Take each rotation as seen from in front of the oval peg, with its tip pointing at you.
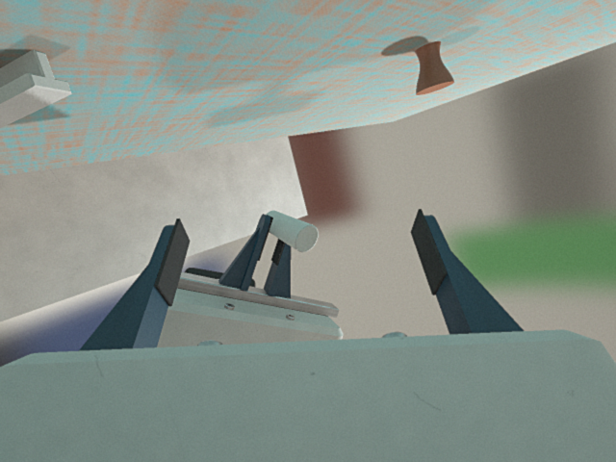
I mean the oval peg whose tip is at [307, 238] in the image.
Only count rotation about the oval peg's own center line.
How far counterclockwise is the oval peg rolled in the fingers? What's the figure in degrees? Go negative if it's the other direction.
-15

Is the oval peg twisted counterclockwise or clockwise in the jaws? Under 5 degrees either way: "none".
Clockwise
